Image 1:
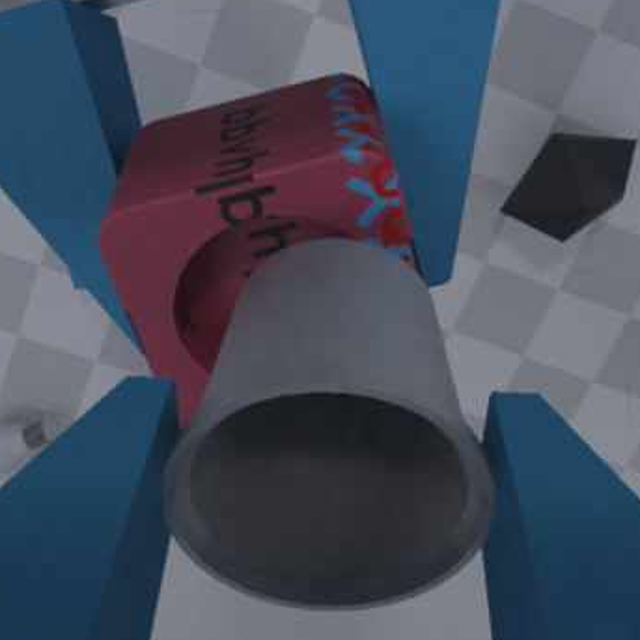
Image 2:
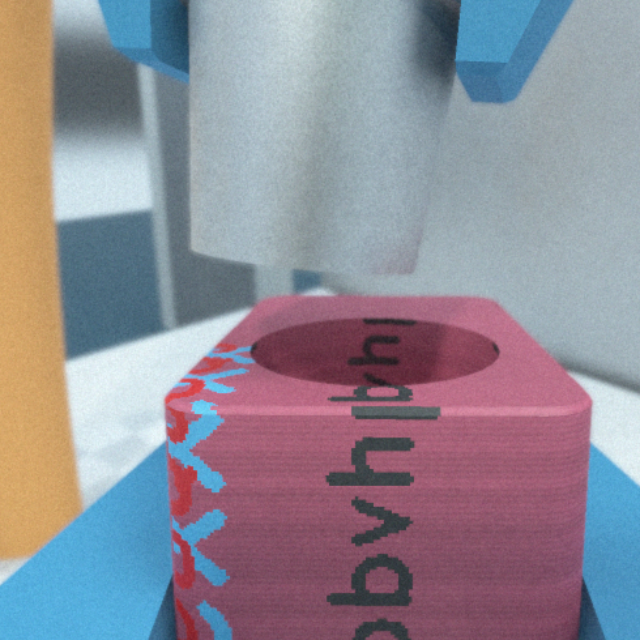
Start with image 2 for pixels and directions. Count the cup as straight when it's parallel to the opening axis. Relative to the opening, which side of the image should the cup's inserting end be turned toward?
Right
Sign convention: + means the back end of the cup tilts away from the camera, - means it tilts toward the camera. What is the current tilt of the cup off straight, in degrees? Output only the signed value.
+3
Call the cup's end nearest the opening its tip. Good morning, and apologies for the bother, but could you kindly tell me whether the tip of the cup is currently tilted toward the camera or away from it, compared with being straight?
Toward
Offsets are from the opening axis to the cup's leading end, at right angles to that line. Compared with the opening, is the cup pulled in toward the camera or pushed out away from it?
Pulled in
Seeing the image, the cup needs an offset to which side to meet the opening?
The right
